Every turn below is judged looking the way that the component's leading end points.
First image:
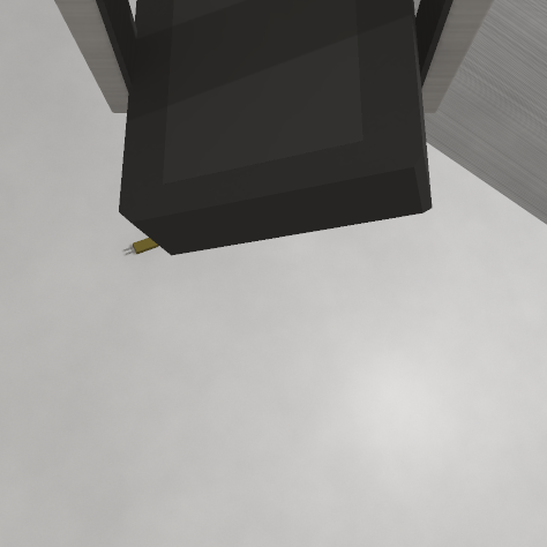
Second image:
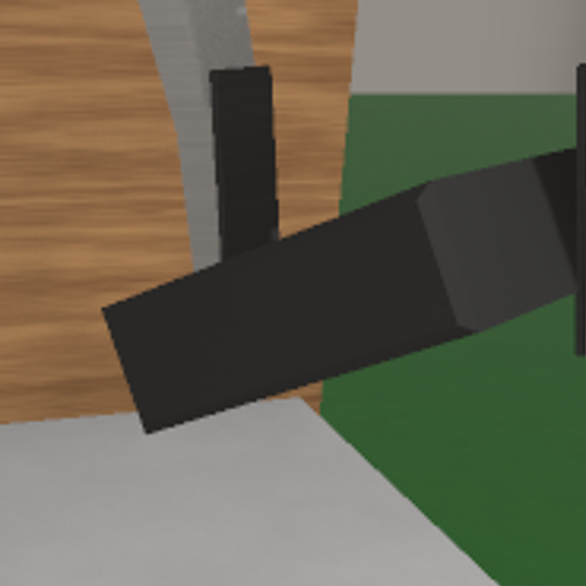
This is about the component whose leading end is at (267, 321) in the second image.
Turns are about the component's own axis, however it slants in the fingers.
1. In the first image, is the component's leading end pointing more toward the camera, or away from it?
toward
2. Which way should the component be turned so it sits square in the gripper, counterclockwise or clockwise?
counterclockwise
